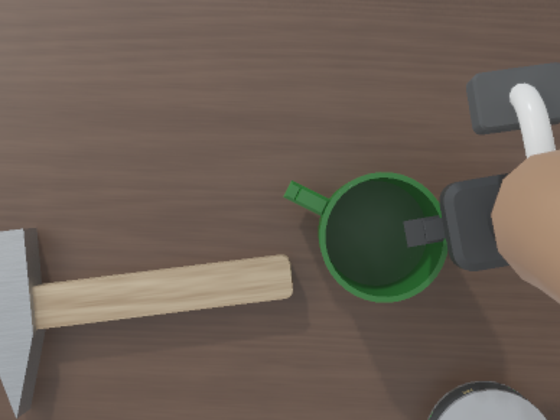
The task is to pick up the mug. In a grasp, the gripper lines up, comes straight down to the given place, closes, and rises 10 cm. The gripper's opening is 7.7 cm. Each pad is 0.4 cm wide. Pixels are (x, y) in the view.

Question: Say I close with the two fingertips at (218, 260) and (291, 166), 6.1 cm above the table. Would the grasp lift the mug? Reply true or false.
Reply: false
